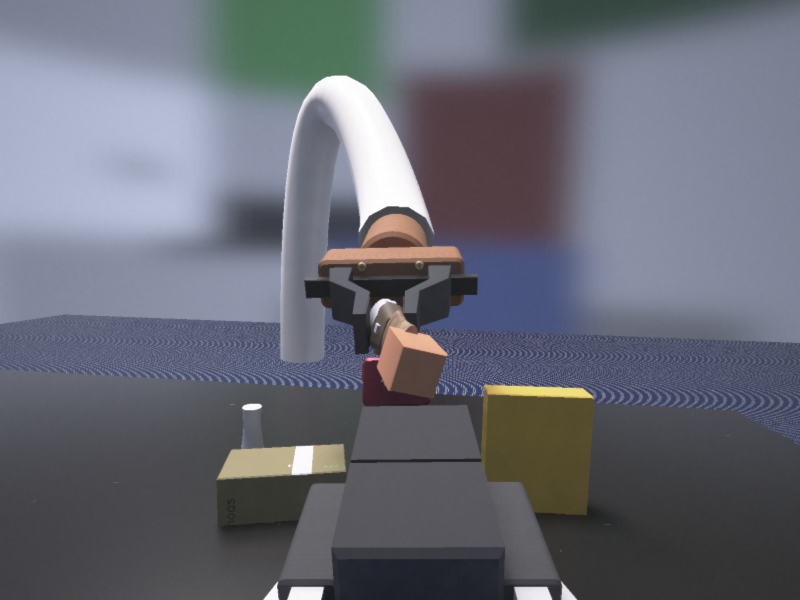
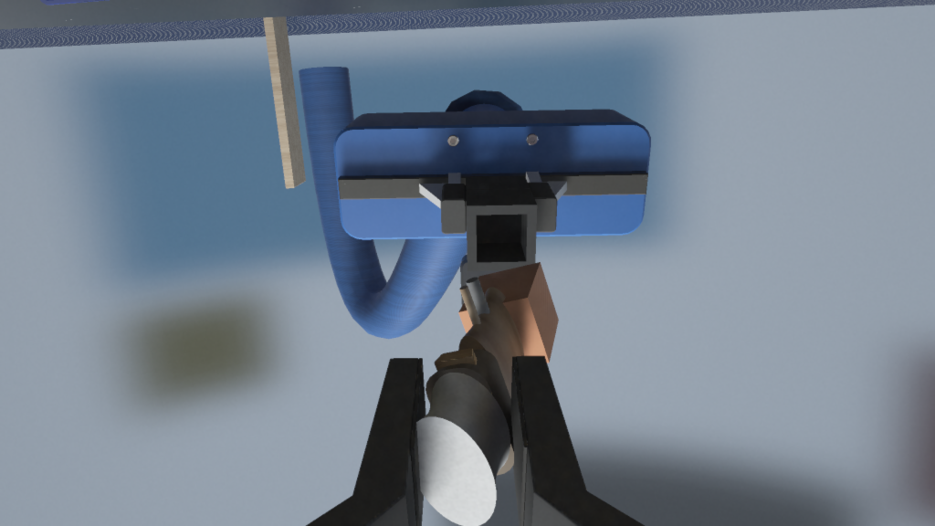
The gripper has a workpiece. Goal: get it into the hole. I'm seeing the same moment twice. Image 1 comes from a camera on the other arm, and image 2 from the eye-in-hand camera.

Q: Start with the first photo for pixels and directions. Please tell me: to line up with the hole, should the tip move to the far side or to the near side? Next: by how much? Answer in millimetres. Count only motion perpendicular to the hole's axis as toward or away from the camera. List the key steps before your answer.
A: Tip at [418, 373], hole at [415, 452]
Gap along the axis ≈ 48.3 mm
Pushed straight in, it lands at [422, 455]
Its miss has a component of 3.4 px to the far side
Scale that way ≈ 3.78 px/mm
Offset = 3.4 / 3.78 = 0.9 mm
So: 0.9 mm to the near side
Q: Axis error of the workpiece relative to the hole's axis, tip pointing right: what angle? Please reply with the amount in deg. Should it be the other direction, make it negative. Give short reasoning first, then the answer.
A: Tip at [418, 373]
50 mm back along its center line: [389, 330]
If it were straight, that would be at [416, 329]
The difference has a component of 27.6 px left
At about 2.21 px/mm, that's 27.6 / 2.21 = 12.5 mm
Its tail end leans asin(12.5 / 50) = 14° that way, so its tip points right
So: 14
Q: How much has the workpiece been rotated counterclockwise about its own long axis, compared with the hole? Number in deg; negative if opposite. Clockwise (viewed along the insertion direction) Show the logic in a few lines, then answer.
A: Across its tip, its midline runs from [411, 394] to [425, 351]
Matched to the hole, that would run from [419, 394] to [418, 351]
So it's rolled about 19° counterclockwise
So: 19
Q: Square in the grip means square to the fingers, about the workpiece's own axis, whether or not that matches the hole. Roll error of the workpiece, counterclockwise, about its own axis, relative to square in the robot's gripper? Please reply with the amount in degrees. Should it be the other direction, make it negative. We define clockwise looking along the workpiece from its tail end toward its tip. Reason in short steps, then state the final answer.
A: Across its tip, its midline runs from [411, 394] to [425, 351]
Square in the fingers, that would run from [419, 394] to [418, 351]
So it's rolled about 19° counterclockwise
So: 19
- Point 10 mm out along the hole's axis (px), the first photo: [415, 429]
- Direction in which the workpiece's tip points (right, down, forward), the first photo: [0.23, 0.22, -0.95]
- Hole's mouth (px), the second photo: [501, 238]
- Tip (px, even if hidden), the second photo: [519, 296]
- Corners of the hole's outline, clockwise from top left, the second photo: [476, 215], [527, 214], [526, 261], [476, 262]
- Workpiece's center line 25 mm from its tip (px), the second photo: [501, 342]
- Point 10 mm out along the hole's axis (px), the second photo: [503, 249]
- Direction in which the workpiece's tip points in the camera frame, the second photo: [0.24, -0.36, 0.90]
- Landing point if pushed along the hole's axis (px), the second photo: [506, 236]
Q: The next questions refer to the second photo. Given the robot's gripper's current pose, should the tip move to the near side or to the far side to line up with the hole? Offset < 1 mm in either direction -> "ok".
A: ok
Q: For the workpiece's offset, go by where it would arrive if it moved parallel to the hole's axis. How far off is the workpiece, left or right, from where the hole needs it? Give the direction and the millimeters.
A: 1.8 mm right
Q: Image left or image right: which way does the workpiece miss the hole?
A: Image right
